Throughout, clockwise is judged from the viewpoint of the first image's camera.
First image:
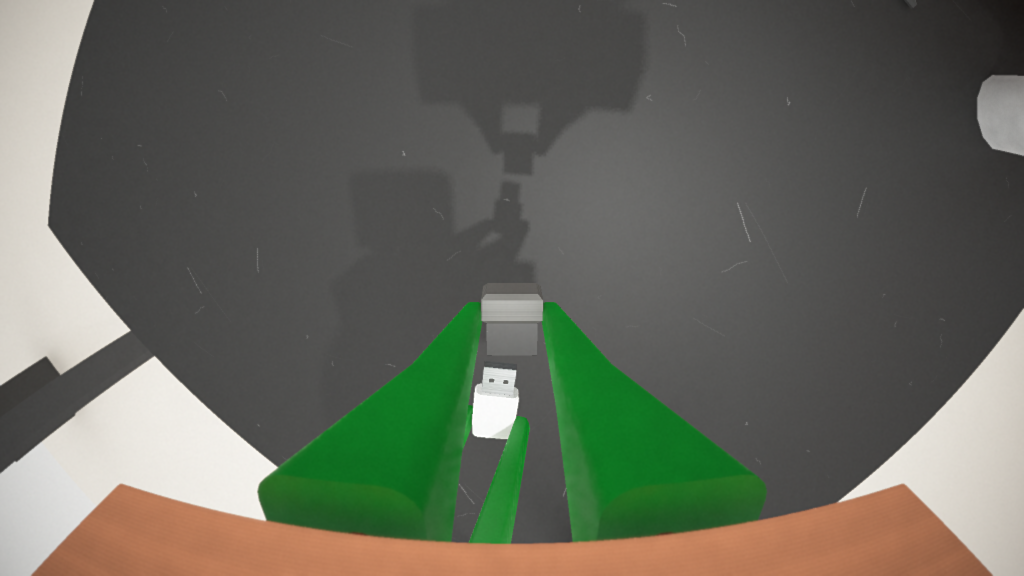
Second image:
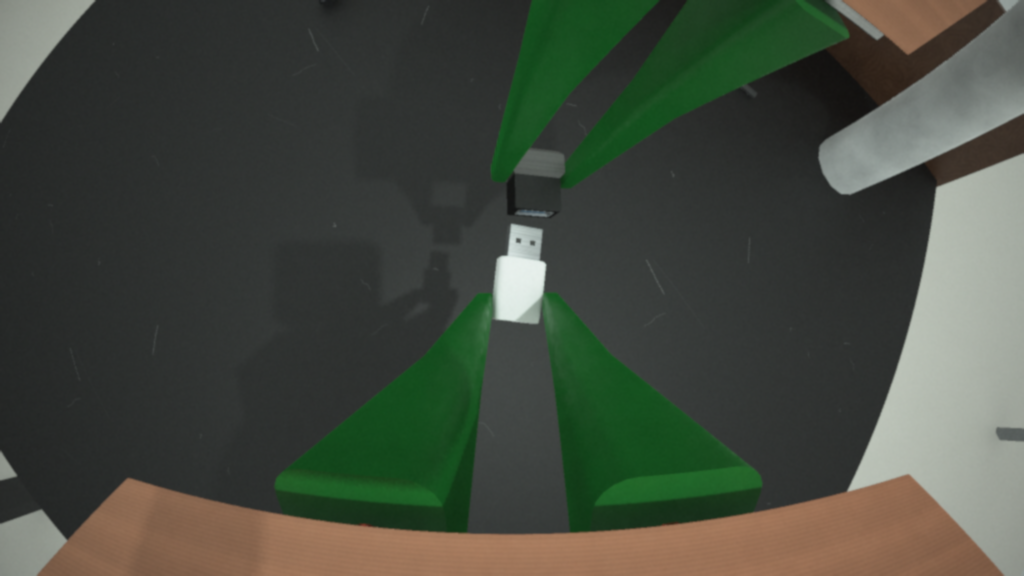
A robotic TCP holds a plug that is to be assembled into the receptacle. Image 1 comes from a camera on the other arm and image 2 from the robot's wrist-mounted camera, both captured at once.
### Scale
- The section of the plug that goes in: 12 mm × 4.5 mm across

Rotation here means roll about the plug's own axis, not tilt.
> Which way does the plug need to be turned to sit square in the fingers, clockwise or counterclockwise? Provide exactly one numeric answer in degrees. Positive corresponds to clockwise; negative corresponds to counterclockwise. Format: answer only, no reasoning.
18.1

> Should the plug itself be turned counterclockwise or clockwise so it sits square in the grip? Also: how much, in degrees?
Clockwise, 18.1°
